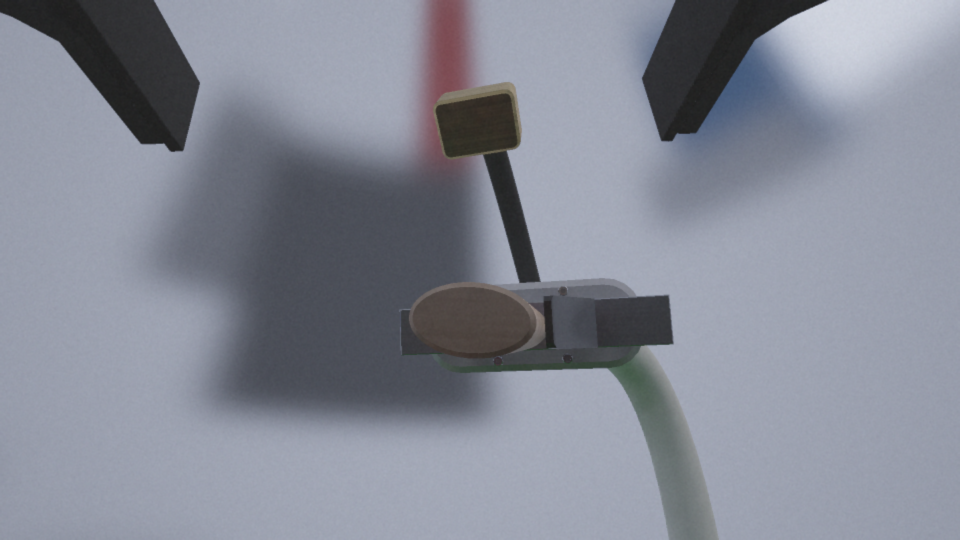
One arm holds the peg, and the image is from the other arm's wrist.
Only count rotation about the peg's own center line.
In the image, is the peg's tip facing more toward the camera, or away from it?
Toward
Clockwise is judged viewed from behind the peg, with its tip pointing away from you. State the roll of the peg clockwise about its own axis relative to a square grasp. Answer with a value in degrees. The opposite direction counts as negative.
-6.3
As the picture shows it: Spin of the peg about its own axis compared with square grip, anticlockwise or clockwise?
Clockwise
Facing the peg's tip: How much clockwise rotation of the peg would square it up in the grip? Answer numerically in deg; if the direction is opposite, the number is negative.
-6.3
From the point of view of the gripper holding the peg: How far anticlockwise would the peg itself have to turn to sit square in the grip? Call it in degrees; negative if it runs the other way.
-6.3
